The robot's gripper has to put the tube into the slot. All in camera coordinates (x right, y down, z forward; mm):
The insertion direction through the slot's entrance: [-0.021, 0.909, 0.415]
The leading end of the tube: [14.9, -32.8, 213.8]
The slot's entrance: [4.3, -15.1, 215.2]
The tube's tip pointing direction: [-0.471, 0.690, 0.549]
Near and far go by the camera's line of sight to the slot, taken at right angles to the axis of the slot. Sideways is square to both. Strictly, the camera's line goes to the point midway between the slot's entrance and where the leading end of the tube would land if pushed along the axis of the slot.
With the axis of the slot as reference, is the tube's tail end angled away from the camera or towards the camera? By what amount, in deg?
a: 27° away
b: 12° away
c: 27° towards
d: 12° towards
d
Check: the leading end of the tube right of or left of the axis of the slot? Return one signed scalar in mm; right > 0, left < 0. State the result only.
9.9
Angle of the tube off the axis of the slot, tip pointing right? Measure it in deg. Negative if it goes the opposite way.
-28
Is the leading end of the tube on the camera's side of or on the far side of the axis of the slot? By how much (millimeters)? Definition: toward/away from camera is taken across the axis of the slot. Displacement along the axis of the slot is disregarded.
6.6 mm to the far side
